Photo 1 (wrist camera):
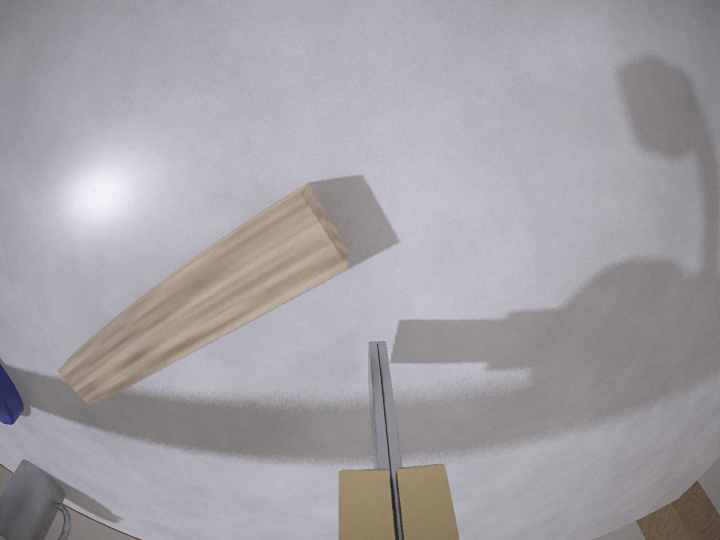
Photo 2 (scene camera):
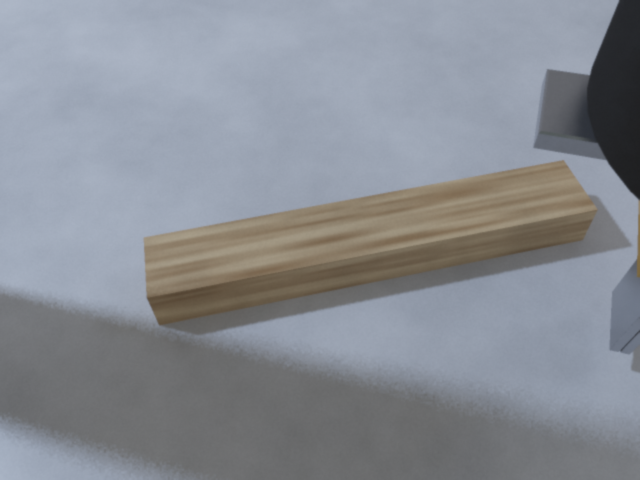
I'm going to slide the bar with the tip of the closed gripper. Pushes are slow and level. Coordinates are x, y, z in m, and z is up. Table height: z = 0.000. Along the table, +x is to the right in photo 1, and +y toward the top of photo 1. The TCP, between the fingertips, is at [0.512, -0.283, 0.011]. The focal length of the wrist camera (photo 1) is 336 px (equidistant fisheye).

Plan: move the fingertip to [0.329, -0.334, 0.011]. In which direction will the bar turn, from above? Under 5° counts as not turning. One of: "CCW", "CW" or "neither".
neither

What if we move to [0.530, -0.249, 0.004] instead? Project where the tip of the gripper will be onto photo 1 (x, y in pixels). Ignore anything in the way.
[421, 278]

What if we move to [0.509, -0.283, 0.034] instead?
[372, 400]
